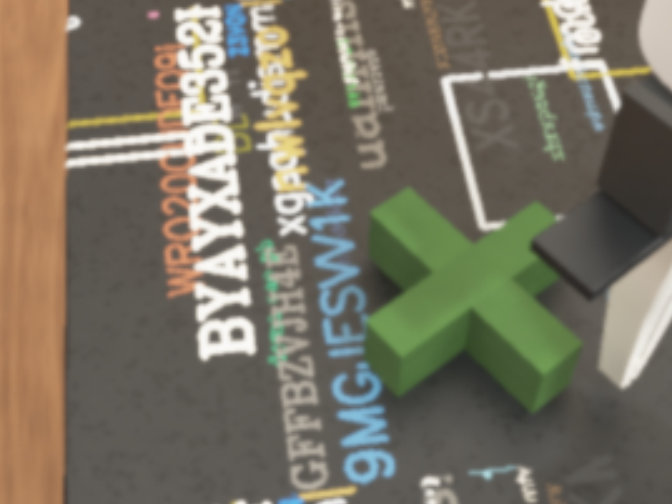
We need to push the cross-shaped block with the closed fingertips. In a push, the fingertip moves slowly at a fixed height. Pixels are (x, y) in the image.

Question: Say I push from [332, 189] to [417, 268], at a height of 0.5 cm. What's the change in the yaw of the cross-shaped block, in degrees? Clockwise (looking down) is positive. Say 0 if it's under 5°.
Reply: 0
